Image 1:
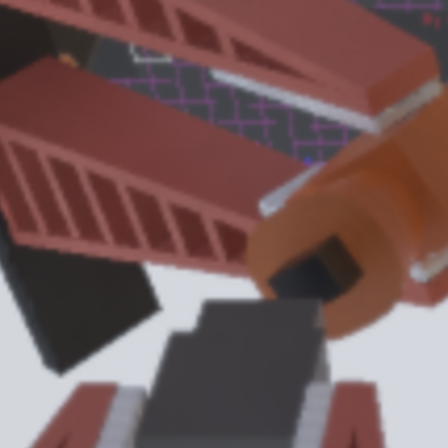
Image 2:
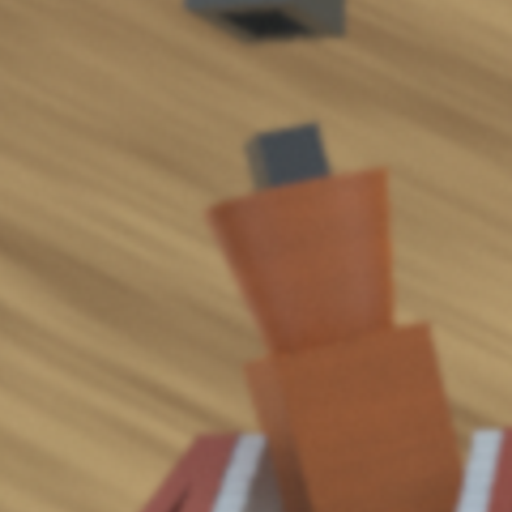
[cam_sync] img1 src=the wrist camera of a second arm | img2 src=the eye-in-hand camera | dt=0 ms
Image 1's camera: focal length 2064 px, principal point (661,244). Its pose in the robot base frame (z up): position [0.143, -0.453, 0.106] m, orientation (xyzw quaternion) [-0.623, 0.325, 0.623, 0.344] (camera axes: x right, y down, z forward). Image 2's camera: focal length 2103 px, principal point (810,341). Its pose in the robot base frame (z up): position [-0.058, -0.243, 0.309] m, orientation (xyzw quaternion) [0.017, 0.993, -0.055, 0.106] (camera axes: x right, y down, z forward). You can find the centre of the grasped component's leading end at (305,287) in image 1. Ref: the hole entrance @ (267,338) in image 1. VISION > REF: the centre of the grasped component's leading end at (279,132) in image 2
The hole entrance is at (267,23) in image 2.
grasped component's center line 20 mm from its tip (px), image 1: (376,214)
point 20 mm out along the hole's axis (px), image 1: (297,227)
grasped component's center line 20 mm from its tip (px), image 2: (336,357)
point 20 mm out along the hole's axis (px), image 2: (263,253)
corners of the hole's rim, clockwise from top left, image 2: (216,13), (278,9), (315,33), (256,37)
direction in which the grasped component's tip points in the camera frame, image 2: [-0.23, -0.97, -0.07]
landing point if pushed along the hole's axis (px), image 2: (281,31)
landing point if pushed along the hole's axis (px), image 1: (292,340)

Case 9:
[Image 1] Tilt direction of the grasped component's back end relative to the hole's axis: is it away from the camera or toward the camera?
away

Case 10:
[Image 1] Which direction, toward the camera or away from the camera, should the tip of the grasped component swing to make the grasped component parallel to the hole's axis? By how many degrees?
5° away

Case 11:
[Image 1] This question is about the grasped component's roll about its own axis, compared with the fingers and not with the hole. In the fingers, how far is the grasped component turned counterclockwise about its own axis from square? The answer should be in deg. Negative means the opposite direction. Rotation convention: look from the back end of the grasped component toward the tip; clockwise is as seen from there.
-25

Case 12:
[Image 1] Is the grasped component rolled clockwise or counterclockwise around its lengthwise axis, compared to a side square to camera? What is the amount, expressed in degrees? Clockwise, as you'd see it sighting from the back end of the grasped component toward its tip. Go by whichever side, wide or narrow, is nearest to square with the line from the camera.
14° counterclockwise

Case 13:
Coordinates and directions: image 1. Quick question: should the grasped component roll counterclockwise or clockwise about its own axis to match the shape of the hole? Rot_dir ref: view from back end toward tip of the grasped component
counterclockwise

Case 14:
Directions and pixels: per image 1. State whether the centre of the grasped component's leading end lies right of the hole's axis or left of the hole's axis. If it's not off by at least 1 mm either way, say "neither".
right

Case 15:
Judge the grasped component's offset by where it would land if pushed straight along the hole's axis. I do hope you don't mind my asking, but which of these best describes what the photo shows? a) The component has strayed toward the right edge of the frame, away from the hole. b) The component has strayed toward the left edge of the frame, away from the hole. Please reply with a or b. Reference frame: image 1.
a

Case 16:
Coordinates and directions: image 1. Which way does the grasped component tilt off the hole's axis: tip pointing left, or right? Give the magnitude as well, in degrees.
16° left

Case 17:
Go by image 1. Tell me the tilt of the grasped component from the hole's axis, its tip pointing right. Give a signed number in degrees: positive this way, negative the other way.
-16

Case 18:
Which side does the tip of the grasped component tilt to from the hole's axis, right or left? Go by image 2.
left

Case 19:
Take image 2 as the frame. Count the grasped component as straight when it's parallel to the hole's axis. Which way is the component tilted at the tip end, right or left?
Left

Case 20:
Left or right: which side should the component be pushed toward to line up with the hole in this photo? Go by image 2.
left
